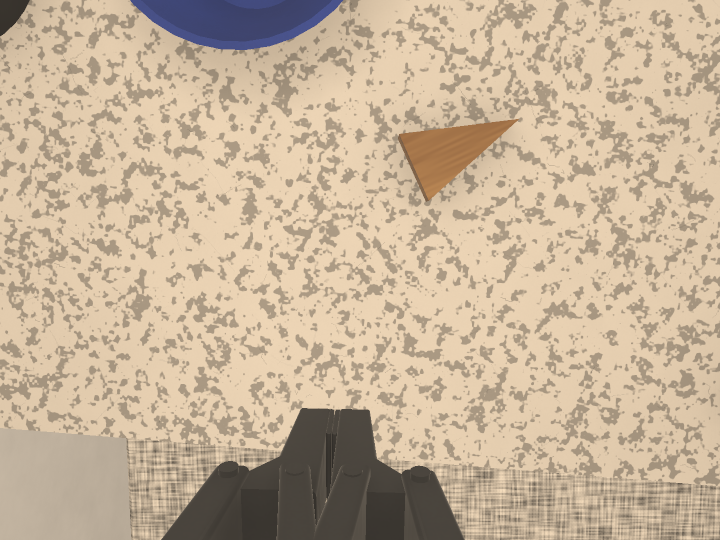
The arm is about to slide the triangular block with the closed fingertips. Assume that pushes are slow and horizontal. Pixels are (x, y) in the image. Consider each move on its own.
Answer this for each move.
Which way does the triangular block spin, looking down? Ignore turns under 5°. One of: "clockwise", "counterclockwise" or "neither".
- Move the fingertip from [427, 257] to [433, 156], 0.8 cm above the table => clockwise
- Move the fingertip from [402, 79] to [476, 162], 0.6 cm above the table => clockwise
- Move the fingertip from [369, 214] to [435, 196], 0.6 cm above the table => counterclockwise
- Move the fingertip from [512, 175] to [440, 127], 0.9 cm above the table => counterclockwise
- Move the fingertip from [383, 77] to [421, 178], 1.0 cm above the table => counterclockwise
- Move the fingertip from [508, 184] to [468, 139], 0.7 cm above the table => counterclockwise
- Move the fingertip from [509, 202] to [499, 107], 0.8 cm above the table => counterclockwise
